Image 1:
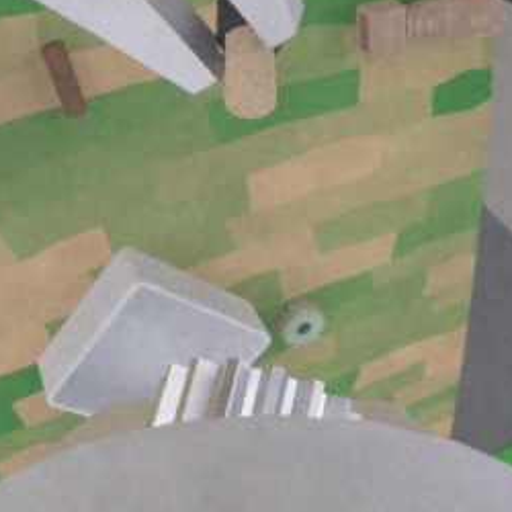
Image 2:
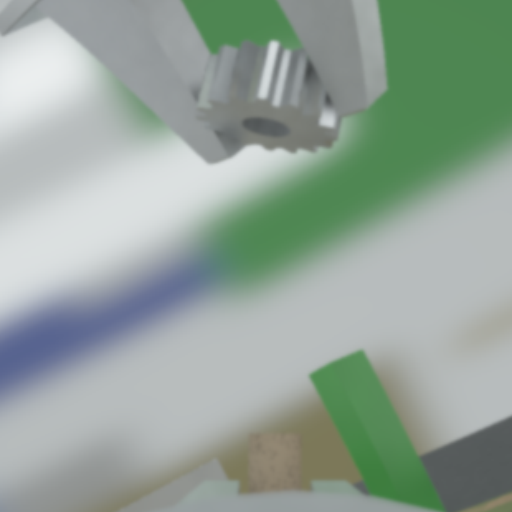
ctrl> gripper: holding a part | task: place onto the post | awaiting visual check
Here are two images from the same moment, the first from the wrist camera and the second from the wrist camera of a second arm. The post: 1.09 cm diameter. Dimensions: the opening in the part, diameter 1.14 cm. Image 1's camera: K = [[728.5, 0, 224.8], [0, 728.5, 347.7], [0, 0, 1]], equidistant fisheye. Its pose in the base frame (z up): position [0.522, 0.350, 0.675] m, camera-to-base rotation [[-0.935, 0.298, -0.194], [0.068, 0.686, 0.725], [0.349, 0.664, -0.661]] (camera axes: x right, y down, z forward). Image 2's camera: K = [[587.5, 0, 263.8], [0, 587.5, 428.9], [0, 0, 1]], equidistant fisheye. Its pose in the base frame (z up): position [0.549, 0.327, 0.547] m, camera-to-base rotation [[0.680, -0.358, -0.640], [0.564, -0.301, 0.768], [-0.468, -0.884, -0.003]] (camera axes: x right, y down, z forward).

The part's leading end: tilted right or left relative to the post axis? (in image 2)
left
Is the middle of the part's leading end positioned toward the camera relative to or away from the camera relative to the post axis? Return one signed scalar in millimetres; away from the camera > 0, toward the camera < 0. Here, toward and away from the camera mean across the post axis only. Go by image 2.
-1
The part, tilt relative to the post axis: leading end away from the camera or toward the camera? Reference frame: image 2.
away
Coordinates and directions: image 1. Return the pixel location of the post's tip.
[250, 100]
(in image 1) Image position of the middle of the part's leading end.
[260, 404]
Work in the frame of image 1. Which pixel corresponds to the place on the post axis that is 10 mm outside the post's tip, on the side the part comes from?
[251, 135]
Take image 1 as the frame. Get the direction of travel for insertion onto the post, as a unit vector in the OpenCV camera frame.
[0.00, -0.90, 0.43]
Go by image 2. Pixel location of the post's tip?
[275, 433]
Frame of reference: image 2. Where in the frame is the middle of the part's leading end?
[266, 127]
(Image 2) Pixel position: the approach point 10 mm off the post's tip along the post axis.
[275, 385]
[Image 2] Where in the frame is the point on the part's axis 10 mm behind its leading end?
[274, 89]
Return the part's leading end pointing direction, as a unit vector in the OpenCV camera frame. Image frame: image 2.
[-0.19, 0.97, 0.14]
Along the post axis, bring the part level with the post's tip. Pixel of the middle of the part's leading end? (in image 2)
[266, 433]
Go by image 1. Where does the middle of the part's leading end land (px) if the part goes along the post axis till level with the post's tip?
[253, 93]
